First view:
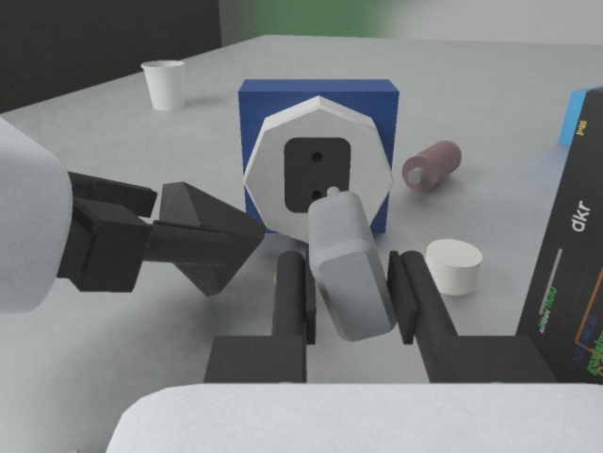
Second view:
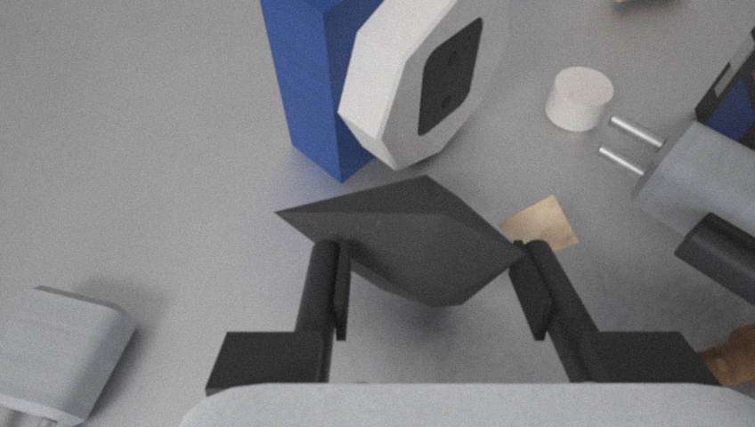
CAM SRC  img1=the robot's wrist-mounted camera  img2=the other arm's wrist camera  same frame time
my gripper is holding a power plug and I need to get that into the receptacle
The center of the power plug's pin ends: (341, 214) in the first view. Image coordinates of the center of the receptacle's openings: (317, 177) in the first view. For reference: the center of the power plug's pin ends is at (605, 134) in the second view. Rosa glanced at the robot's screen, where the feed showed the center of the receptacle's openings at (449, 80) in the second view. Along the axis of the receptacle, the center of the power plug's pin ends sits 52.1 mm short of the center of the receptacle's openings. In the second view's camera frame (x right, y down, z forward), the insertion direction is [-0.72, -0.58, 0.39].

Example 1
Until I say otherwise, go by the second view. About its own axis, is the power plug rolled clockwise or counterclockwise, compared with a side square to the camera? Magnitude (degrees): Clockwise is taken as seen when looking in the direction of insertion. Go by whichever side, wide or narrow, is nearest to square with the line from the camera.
28 deg clockwise

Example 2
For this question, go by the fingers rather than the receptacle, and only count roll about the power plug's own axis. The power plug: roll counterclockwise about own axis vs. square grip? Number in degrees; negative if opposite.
20

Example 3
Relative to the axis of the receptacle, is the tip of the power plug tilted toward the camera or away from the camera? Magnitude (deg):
0 deg

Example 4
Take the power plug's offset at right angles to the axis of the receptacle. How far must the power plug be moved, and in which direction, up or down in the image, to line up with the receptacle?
9.8 mm down

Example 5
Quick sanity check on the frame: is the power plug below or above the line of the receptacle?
Above

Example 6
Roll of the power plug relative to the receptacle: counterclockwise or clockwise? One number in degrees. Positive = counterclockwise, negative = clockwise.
20

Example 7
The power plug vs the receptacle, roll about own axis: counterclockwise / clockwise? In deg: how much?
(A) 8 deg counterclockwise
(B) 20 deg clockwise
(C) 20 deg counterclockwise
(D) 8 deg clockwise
C
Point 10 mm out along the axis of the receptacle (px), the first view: (317, 185)
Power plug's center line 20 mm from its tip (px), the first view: (346, 242)
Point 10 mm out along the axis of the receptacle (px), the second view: (472, 94)
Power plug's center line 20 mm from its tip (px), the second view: (669, 170)
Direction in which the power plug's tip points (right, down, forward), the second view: [-0.72, -0.58, 0.39]
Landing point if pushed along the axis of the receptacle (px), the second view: (465, 54)
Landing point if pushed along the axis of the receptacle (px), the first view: (332, 163)

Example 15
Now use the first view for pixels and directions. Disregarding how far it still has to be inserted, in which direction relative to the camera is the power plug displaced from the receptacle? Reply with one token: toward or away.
toward

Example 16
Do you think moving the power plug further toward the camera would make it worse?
Yes
